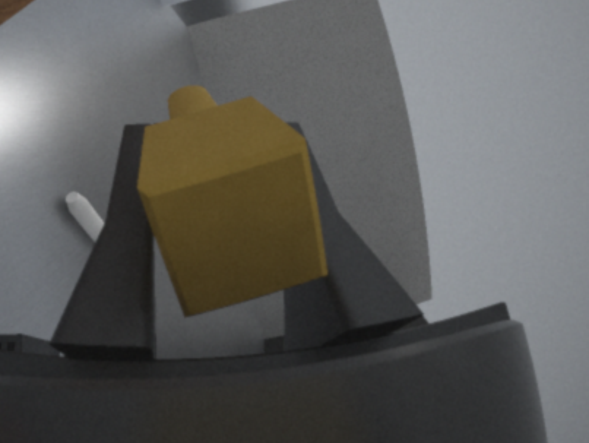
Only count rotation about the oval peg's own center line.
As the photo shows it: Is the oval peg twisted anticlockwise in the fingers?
yes
